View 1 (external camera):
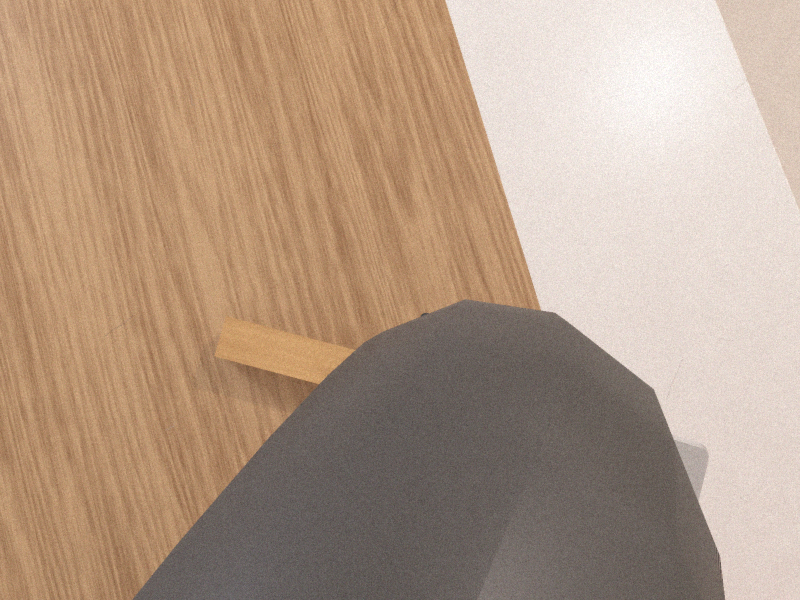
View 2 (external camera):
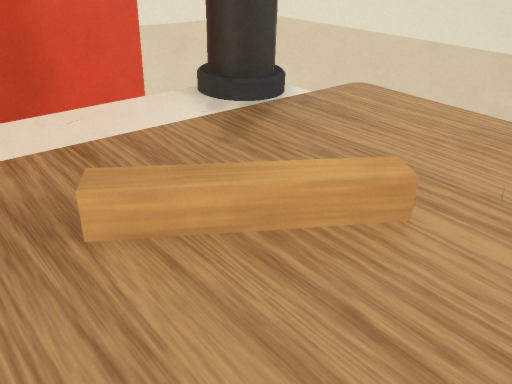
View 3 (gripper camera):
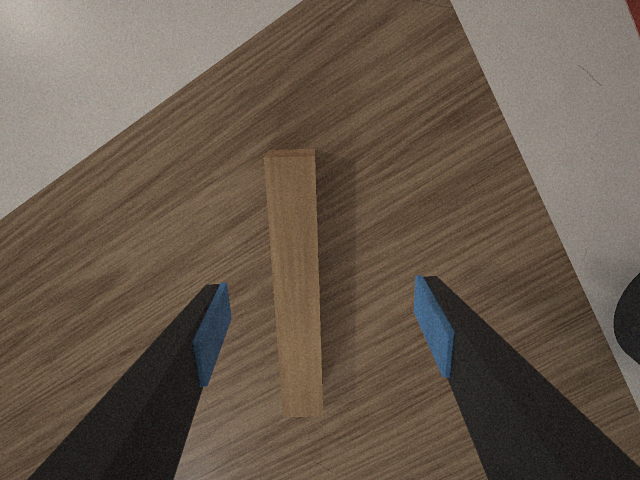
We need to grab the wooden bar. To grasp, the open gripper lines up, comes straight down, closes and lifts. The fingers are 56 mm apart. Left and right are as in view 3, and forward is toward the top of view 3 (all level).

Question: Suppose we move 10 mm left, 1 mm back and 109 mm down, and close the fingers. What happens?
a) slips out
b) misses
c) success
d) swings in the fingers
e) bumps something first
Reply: c

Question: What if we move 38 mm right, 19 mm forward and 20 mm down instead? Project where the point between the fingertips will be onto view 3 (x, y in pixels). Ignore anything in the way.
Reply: (436, 216)

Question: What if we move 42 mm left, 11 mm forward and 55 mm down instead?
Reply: (218, 210)

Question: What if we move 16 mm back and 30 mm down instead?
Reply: (320, 297)

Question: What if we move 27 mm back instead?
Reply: (321, 369)

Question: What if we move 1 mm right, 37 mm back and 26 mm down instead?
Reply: (324, 350)

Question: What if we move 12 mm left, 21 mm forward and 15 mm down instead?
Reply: (283, 217)

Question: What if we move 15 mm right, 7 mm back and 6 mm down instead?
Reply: (369, 306)
